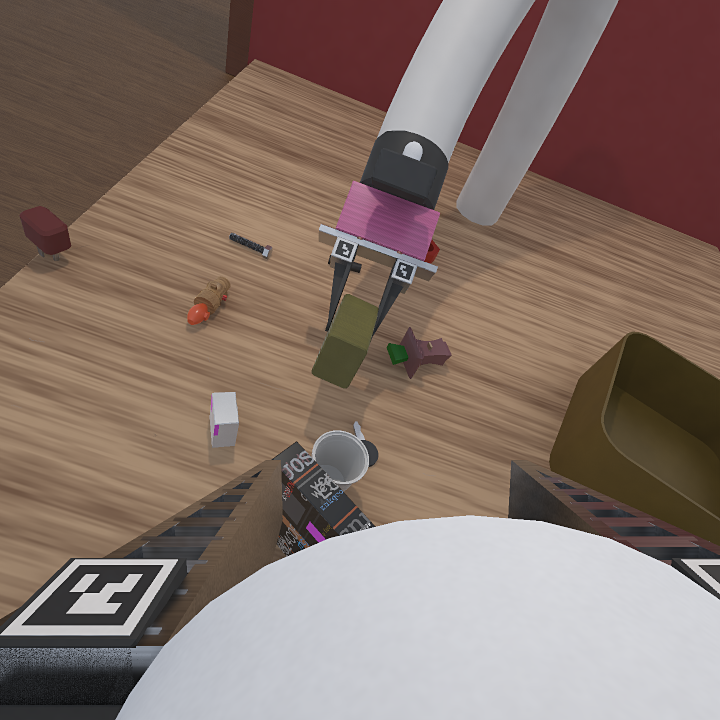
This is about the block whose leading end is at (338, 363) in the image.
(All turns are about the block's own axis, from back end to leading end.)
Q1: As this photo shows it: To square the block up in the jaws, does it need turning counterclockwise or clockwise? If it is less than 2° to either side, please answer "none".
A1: Counterclockwise
